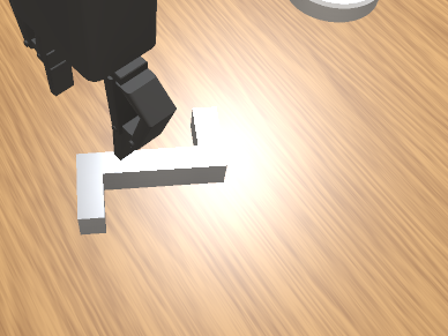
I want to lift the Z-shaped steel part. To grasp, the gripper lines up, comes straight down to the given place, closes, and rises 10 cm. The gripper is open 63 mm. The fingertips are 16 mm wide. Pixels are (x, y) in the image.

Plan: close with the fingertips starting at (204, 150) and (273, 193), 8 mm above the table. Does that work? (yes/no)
no
